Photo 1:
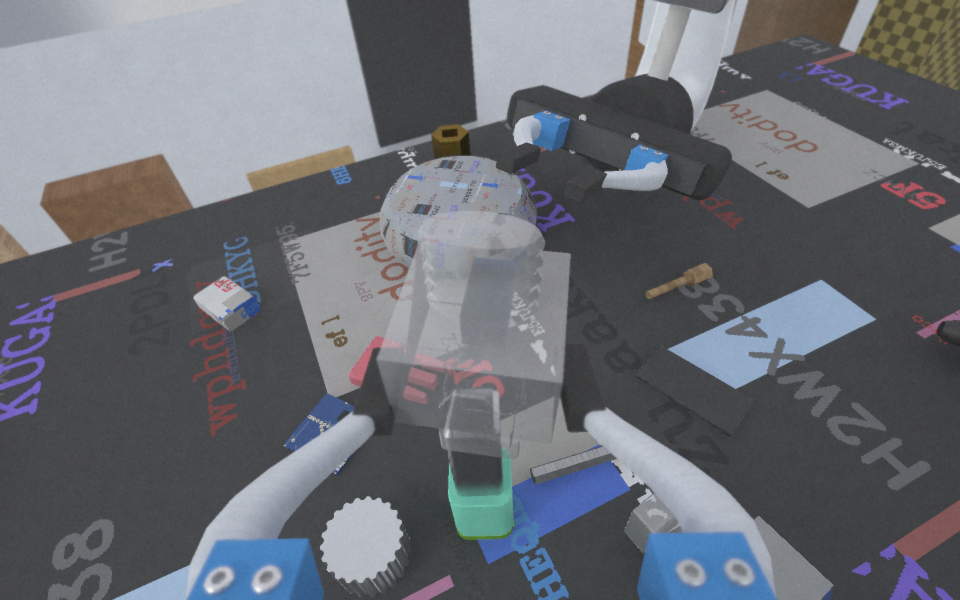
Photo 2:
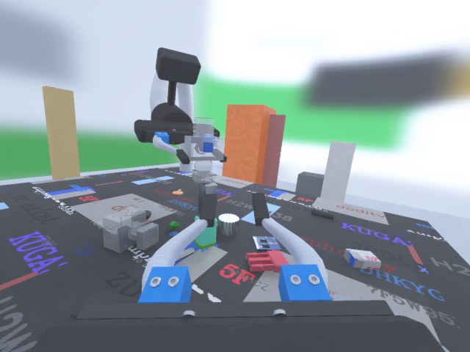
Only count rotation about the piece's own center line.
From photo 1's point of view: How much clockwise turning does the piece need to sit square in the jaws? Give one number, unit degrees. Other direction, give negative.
-10

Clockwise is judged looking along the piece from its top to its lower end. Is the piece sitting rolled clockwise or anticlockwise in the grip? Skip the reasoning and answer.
clockwise

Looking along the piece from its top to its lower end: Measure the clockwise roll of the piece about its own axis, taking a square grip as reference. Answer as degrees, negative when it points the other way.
+10

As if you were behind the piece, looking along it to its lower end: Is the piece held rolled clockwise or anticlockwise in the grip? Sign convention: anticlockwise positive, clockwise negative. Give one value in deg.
-10
